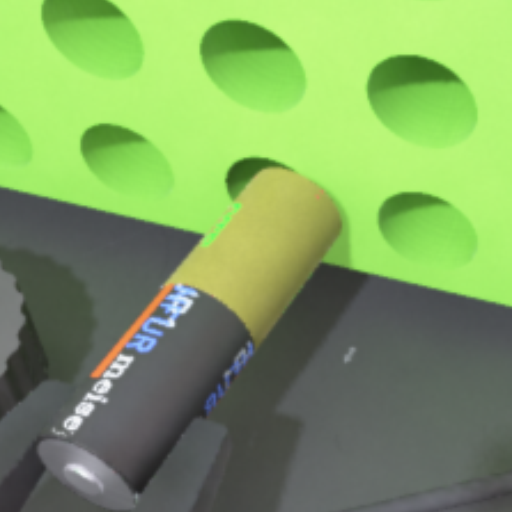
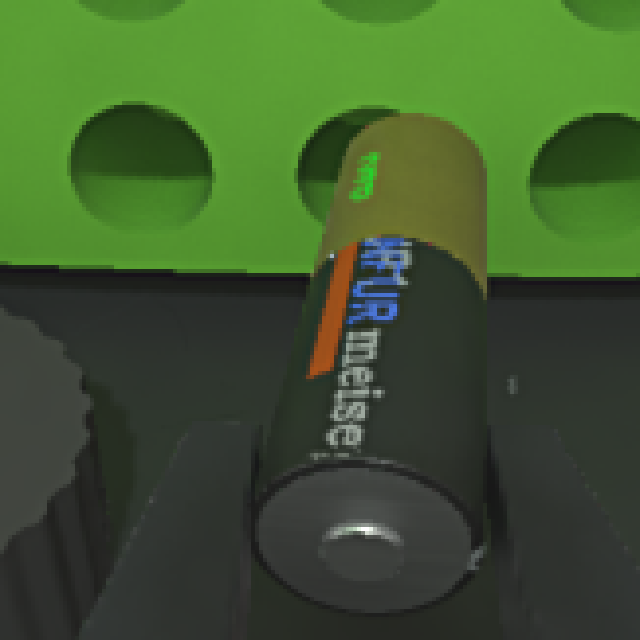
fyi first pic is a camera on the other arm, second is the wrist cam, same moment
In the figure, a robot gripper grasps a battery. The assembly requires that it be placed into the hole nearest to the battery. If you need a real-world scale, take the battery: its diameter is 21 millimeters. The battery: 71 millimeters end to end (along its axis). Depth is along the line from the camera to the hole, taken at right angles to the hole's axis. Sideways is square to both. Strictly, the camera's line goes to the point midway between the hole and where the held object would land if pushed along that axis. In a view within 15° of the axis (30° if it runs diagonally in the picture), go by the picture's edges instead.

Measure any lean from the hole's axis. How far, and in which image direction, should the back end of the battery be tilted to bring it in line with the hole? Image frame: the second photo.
7° to the right

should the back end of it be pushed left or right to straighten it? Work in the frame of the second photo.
right

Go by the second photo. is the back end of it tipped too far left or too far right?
left

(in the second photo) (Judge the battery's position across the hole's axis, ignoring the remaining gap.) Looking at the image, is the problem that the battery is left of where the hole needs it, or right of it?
It's right of it.

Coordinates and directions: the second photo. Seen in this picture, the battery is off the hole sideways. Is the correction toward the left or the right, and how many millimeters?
Toward the left, 6.0 mm
